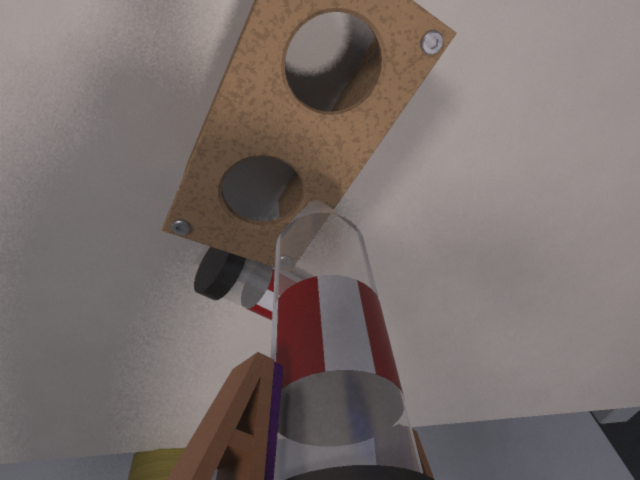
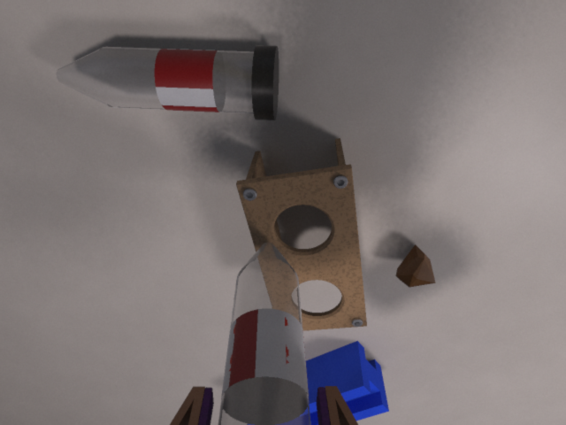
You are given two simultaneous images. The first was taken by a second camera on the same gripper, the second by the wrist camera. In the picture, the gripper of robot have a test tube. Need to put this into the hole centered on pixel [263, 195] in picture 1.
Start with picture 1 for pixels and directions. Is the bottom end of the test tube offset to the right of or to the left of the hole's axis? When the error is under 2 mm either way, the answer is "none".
right
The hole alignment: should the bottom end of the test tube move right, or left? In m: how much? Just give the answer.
0.0179 m left
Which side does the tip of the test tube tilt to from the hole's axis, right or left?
right
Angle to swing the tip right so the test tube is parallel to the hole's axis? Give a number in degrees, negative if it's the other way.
-3
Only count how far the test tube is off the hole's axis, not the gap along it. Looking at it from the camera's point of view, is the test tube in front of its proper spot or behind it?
behind
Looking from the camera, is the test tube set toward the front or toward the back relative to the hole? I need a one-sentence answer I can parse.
It is set toward the back.
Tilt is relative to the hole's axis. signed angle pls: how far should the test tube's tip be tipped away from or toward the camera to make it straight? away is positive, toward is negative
-4°
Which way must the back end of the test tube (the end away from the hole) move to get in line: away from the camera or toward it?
Away from the camera
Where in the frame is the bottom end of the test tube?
(316, 208)
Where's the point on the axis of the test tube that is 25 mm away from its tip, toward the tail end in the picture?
(320, 251)
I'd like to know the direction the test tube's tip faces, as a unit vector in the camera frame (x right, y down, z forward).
[-0.06, -0.59, 0.80]
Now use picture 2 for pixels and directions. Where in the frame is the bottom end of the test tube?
(268, 247)
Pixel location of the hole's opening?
(302, 230)
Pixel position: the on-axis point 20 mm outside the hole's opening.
(302, 257)
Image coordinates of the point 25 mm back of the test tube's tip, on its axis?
(267, 283)
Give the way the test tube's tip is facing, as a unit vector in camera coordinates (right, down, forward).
[-0.02, -0.54, 0.84]
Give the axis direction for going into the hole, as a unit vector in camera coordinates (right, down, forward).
[0.07, -0.54, 0.84]
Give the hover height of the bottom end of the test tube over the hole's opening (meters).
0.0036
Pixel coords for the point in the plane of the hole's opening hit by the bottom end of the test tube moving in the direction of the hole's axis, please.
(269, 243)
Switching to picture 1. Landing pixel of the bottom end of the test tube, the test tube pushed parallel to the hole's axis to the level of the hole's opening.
(315, 202)
